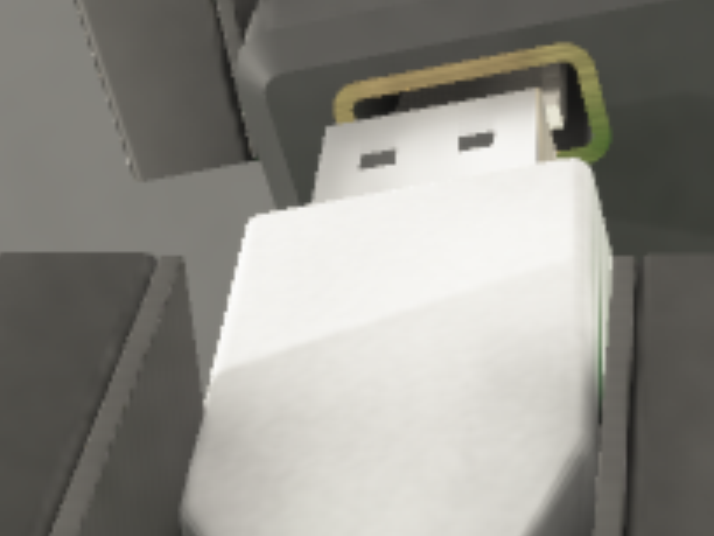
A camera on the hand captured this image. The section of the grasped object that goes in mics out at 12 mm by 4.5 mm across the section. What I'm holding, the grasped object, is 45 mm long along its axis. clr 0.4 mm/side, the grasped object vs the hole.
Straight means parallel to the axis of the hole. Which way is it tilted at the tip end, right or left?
left

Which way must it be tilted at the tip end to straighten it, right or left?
right

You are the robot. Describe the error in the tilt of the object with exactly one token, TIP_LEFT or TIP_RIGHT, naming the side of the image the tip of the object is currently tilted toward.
TIP_LEFT

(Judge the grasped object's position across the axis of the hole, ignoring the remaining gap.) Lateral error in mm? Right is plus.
-1.5 mm

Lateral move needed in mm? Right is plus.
1.5 mm

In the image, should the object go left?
No
